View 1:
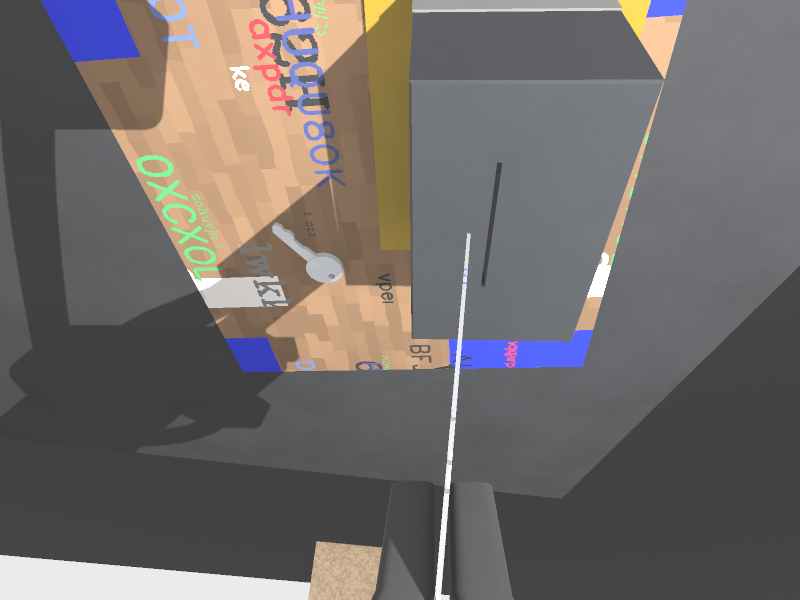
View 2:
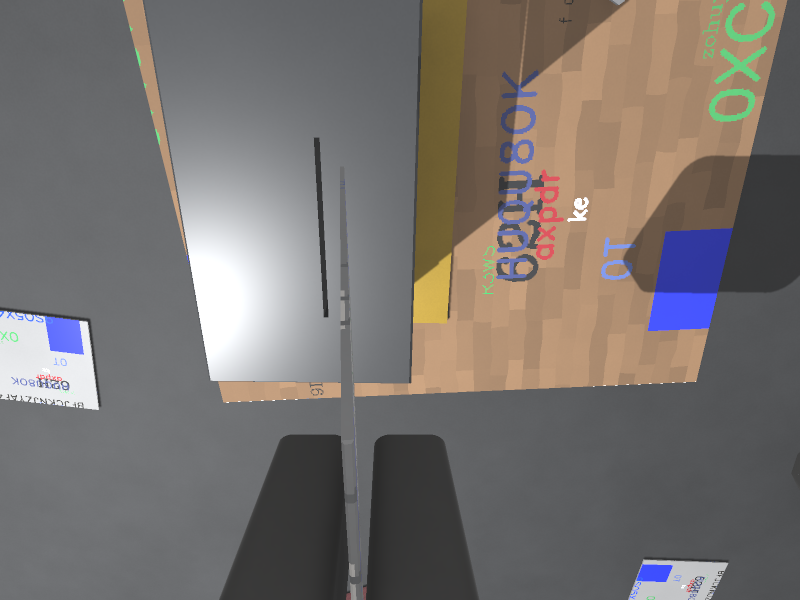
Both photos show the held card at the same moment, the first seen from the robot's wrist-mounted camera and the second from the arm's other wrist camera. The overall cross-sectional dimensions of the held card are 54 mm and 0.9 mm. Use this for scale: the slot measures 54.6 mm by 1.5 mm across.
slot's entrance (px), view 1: (490, 231)
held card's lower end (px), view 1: (463, 301)
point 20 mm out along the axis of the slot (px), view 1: (494, 273)
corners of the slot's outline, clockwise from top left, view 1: (496, 164), (502, 165), (485, 285), (480, 285)
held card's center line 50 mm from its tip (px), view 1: (450, 457)
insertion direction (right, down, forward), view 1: [0.04, -0.74, 0.67]
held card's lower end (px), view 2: (347, 281)
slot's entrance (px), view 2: (321, 234)
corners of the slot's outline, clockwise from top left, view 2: (313, 140), (319, 140), (328, 315), (323, 315)
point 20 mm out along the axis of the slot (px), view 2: (311, 261)
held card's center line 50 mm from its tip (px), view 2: (352, 417)
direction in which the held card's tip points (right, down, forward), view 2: [-0.10, -0.44, 0.89]
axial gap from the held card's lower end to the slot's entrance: 32.0 mm
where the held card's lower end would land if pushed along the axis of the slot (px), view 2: (357, 235)
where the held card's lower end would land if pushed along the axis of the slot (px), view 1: (460, 231)
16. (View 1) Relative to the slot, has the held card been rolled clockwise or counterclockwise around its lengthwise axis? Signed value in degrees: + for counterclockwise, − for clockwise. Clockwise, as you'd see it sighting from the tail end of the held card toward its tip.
1
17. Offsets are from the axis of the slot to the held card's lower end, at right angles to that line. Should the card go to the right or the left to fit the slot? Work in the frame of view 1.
It should go to the right.
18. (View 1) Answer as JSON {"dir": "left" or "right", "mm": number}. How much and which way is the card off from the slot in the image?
{"dir": "left", "mm": 10.1}
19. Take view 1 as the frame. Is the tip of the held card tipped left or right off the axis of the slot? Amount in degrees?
right, 6°
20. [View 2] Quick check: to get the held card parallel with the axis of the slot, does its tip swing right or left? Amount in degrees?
right, 5°
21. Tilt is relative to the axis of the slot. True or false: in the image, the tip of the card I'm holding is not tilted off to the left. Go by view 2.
False
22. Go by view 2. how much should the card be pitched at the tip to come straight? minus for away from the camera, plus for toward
+2°
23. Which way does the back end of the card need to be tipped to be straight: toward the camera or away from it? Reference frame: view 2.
The back end needs to be tipped away from the camera.
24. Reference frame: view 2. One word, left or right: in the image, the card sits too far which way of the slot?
right
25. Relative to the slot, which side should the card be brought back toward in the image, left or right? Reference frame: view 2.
Left
